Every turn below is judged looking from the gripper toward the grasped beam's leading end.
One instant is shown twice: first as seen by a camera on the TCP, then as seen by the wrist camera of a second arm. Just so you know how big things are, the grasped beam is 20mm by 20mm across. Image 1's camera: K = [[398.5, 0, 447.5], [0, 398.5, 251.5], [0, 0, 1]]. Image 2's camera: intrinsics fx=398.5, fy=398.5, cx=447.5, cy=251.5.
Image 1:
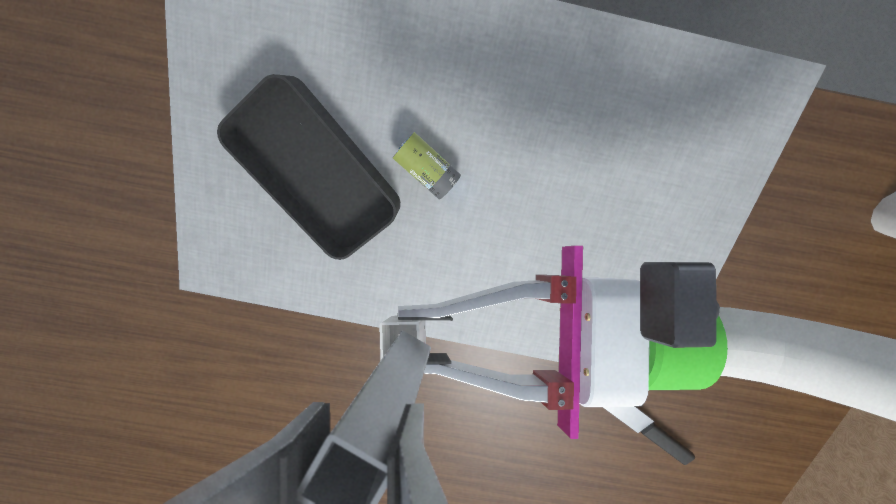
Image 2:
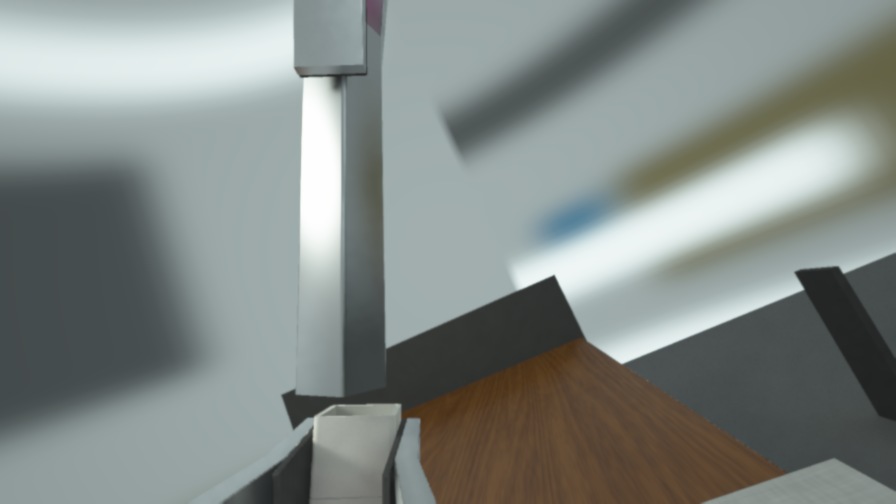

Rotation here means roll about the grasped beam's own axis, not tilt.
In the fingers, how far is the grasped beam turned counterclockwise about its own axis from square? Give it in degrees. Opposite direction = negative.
-29.8
